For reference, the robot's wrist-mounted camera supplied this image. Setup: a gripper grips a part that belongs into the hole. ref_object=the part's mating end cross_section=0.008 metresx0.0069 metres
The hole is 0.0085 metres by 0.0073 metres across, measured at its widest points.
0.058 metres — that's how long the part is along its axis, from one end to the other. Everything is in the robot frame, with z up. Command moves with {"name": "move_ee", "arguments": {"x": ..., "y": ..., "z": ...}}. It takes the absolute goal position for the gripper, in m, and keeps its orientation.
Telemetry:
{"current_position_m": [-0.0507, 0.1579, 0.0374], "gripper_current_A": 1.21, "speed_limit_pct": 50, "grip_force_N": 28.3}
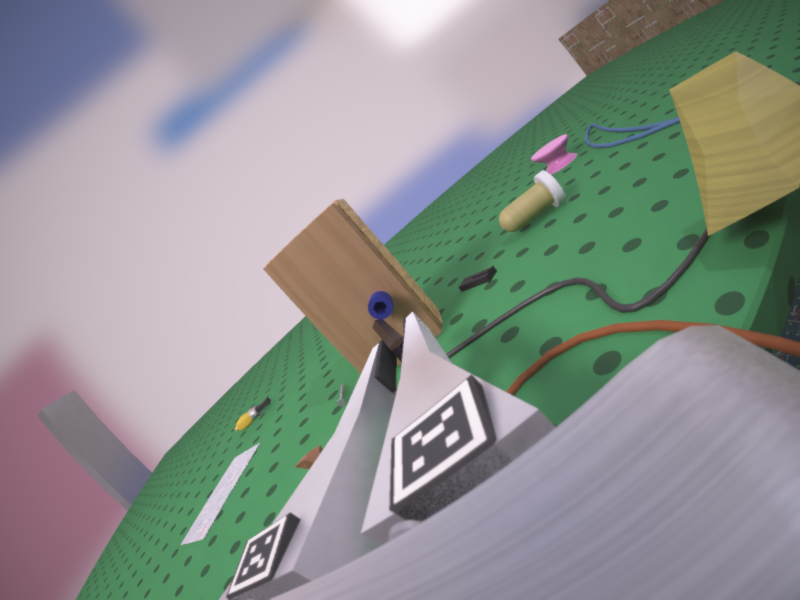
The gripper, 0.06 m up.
{"name": "move_ee", "arguments": {"x": -0.0507, "y": 0.1579, "z": 0.0974}}
